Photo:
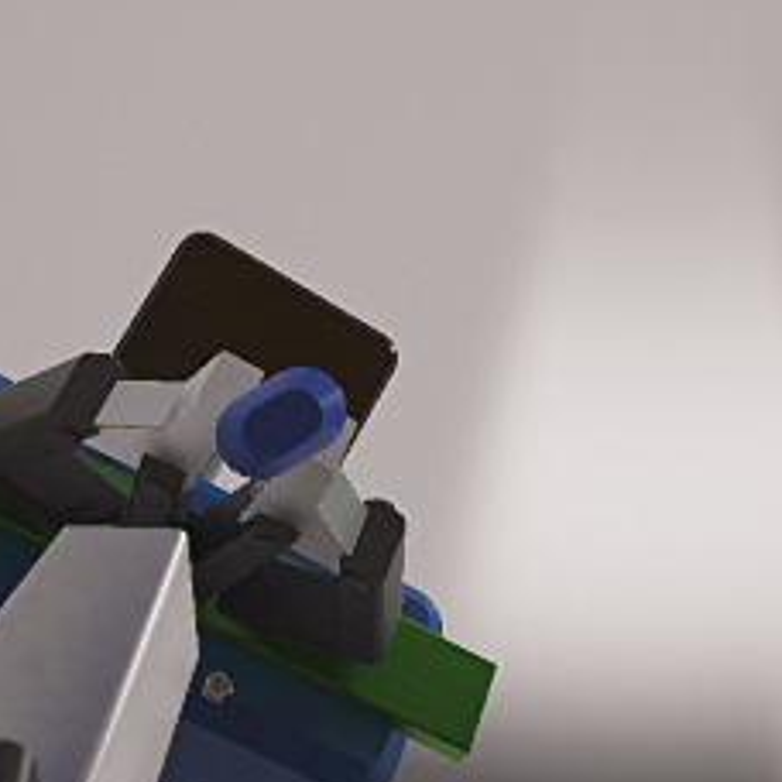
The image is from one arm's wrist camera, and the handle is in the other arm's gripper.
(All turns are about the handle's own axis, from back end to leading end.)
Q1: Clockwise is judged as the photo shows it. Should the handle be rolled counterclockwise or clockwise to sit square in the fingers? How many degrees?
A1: Counterclockwise, 31 degrees
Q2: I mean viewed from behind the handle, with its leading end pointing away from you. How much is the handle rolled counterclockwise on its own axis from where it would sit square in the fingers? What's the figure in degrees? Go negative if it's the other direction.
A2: +31
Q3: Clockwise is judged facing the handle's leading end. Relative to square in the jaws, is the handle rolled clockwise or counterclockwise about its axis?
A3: Clockwise
